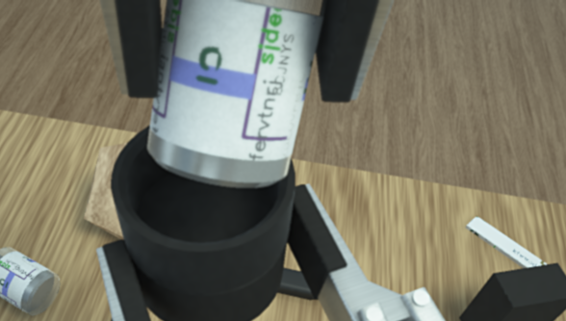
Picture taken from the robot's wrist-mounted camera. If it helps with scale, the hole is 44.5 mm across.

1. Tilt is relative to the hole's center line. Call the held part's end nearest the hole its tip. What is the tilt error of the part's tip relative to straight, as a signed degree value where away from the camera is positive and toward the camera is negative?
-31°

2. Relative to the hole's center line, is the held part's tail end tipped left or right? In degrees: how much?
Right, 12°

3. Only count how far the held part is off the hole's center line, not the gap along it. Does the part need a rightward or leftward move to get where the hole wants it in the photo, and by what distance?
Leftward, 3.8 mm

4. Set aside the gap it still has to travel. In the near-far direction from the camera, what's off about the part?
It's too near the camera.
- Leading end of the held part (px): (216, 165)
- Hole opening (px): (203, 174)
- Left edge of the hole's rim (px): (125, 178)
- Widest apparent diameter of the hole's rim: 155 px
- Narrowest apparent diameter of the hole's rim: 117 px
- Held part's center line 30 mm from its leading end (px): (238, 46)
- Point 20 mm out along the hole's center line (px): (200, 123)
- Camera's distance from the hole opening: 16.4 cm
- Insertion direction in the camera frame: [0.02, 0.58, 0.81]
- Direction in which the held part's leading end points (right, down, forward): [-0.17, 0.91, 0.38]
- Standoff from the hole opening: 12.0 mm
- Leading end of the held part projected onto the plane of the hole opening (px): (217, 194)
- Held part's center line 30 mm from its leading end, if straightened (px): (214, 72)
